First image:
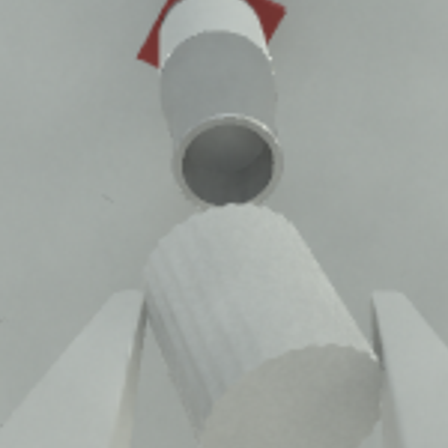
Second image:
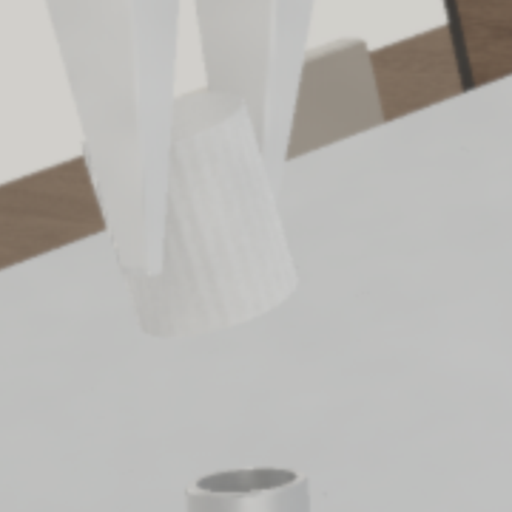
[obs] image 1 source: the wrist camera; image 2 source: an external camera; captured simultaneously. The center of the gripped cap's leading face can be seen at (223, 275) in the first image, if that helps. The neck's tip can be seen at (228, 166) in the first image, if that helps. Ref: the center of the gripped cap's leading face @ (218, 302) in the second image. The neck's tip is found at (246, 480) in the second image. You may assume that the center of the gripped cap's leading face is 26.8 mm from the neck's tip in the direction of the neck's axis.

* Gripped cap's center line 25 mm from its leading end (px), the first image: (285, 396)
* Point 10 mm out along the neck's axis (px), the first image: (232, 195)
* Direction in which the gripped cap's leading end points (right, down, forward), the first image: [-0.34, -0.55, 0.76]
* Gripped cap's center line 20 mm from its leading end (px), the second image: (180, 180)
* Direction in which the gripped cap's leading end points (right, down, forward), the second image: [0.23, 0.91, 0.34]
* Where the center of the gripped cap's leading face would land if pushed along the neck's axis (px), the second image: (231, 476)
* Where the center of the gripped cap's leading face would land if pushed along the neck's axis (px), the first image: (213, 186)

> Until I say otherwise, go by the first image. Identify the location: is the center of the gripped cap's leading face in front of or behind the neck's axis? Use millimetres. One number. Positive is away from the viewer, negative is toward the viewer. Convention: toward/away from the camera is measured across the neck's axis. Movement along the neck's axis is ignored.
3

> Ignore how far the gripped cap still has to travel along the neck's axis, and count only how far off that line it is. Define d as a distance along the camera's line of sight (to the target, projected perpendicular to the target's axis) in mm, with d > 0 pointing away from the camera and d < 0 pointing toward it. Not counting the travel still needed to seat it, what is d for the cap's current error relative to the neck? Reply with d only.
3

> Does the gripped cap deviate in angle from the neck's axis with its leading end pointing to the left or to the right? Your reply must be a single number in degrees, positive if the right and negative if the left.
-14

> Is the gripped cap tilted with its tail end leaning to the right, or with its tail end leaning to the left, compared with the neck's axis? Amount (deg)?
Right, 14°

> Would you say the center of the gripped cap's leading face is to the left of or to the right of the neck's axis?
Left

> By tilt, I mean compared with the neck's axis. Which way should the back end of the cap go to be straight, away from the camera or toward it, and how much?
Toward the camera, 7 degrees.

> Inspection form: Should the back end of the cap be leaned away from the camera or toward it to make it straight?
The back end should be leaned 7° toward the camera.

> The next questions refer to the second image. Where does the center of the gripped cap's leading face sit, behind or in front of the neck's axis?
Behind

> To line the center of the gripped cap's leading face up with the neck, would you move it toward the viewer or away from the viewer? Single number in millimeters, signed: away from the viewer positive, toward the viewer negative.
-4

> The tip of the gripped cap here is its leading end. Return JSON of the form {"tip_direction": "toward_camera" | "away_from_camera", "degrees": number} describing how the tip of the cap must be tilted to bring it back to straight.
{"tip_direction": "toward_camera", "degrees": 10}

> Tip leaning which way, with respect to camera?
Away from the camera.
